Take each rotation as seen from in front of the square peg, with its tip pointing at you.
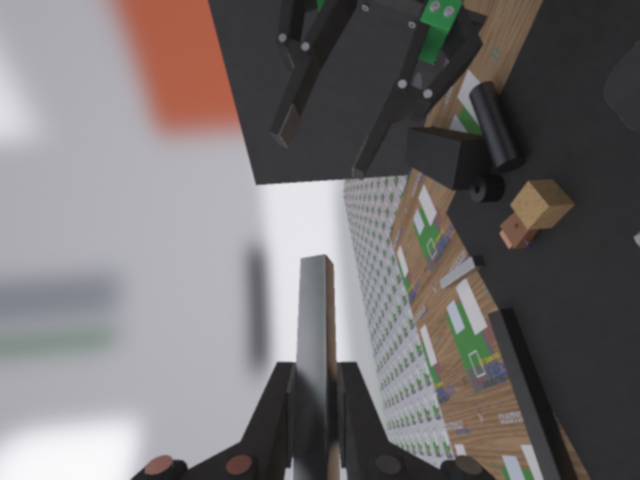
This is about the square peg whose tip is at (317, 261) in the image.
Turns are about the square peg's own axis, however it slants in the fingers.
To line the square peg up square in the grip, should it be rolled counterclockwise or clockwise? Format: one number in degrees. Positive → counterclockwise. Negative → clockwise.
21
